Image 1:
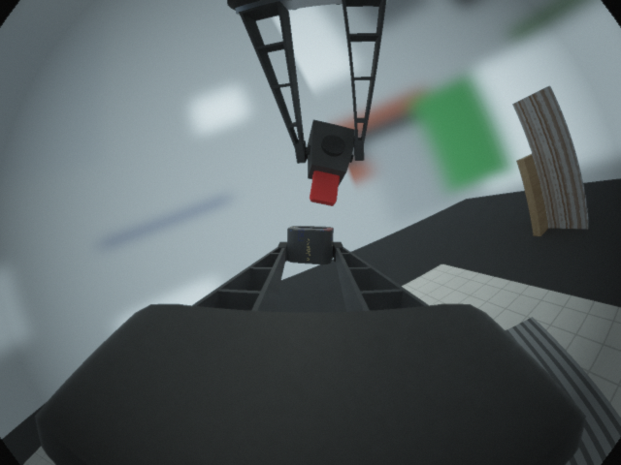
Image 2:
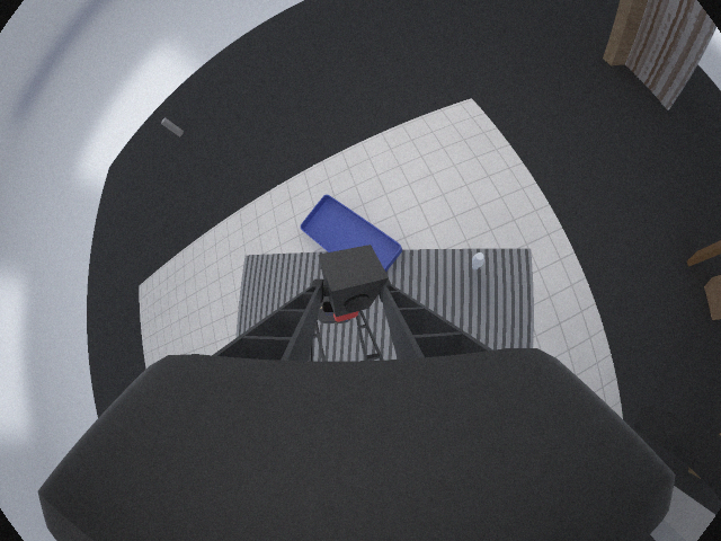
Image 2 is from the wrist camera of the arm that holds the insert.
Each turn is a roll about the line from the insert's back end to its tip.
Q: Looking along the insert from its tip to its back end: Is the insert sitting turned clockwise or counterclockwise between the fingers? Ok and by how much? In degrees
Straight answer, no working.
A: clockwise, 19°
